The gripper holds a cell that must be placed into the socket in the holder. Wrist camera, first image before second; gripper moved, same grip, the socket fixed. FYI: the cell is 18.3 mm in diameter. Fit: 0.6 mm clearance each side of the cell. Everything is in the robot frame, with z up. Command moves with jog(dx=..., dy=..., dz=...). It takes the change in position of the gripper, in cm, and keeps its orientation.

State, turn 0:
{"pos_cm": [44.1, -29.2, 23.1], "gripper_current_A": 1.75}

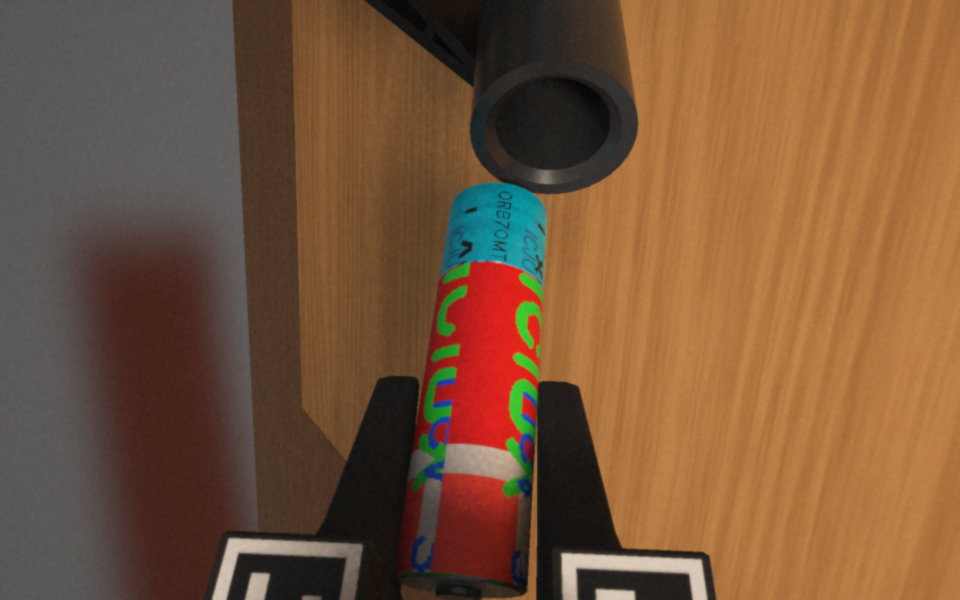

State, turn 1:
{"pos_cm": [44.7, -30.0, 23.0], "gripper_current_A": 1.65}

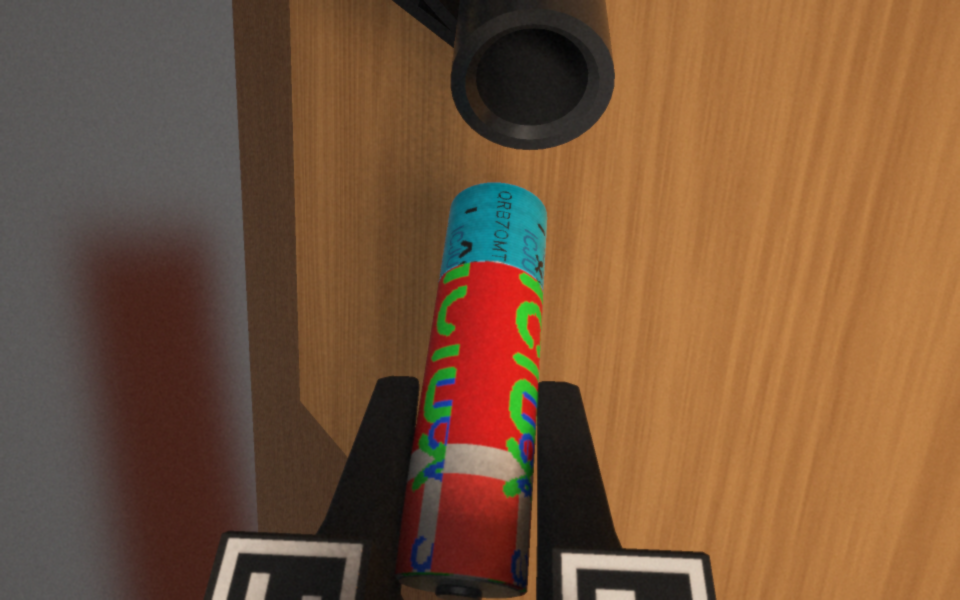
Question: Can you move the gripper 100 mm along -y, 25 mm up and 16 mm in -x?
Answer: jog(dx=-1.6, dy=-10.0, dz=2.5)

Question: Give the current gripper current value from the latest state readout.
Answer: 1.65 A
